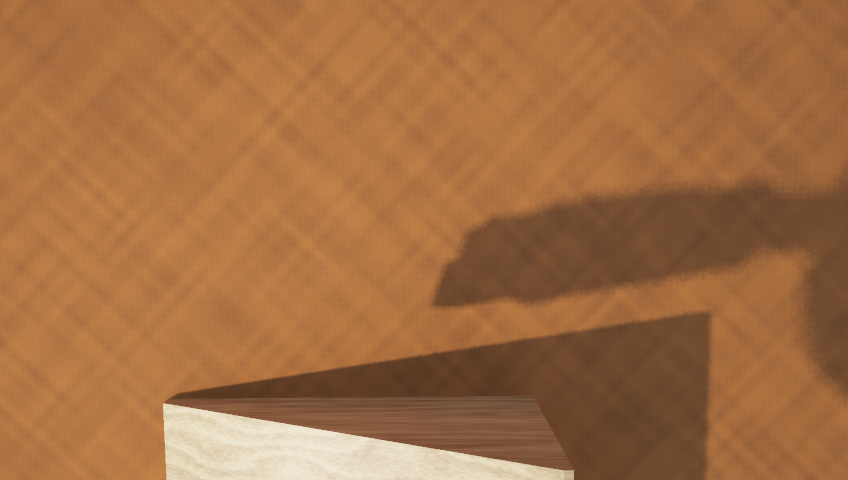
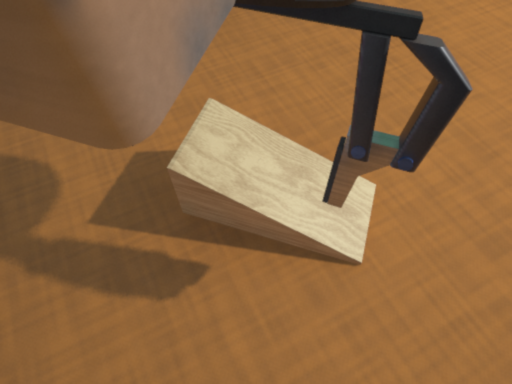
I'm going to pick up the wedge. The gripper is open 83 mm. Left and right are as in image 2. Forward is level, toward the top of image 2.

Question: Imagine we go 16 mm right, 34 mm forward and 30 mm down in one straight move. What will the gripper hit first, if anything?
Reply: Nothing
